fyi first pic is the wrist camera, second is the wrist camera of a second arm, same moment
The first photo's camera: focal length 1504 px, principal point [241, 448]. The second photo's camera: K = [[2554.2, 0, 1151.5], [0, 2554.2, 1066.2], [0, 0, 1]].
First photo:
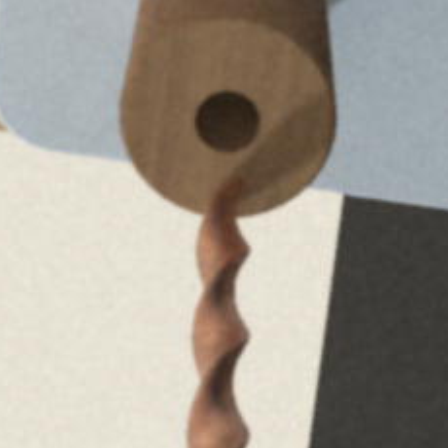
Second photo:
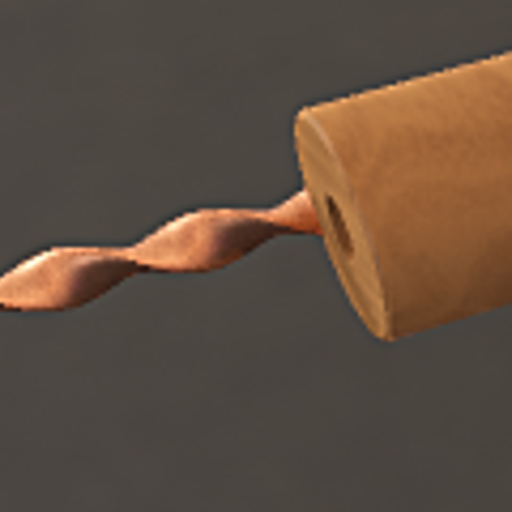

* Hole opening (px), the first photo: [227, 122]
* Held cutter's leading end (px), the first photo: [225, 195]
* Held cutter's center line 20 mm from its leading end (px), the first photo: [220, 343]
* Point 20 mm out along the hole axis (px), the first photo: [221, 237]
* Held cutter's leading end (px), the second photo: [314, 212]
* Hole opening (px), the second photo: [340, 229]
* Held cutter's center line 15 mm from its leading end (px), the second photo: [125, 262]
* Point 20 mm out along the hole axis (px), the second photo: [85, 303]
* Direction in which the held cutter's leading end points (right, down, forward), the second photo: [0.90, -0.35, 0.25]
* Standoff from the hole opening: 0 mm
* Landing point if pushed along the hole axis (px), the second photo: [318, 211]
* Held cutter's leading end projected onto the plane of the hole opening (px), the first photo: [225, 193]

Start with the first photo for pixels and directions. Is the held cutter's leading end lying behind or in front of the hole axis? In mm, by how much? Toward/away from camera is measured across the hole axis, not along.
6 mm behind

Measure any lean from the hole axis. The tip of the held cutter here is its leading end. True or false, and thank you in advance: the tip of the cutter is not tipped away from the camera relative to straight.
True

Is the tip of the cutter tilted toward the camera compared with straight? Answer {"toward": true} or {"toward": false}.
{"toward": true}

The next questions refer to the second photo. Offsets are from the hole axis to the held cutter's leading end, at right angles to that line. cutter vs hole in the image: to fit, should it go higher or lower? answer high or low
low

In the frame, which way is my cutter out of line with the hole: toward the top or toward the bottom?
top
